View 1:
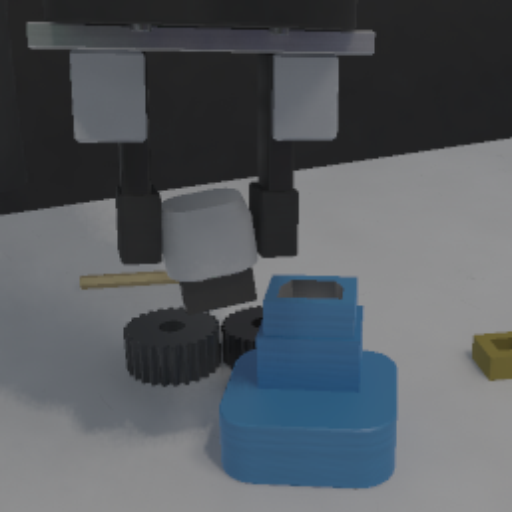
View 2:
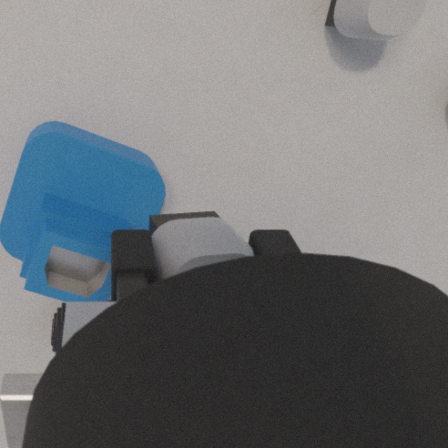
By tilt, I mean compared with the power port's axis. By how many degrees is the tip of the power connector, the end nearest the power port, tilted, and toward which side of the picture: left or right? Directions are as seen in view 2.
6° to the left
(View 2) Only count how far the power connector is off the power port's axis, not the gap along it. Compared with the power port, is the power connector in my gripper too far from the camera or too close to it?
It's too close to the camera.
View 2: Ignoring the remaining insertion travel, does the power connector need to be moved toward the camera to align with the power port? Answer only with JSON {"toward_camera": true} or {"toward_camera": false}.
{"toward_camera": false}
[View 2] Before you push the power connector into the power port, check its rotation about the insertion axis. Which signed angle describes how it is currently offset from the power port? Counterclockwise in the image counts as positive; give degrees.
+21°
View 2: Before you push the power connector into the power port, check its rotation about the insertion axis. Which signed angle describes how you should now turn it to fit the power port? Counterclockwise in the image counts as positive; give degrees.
-21°
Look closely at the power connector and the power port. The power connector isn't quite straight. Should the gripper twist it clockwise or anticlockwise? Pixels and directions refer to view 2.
clockwise
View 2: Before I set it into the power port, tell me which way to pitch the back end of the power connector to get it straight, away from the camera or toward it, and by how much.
Toward the camera by 3°
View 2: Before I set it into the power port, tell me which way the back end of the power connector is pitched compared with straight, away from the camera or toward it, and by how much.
Away from the camera by 3°
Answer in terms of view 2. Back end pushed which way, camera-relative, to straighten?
Toward the camera.
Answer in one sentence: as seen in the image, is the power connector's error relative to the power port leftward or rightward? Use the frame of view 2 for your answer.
Its error is rightward.
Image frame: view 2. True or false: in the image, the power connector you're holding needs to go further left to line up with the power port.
True
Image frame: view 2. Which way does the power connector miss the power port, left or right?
right
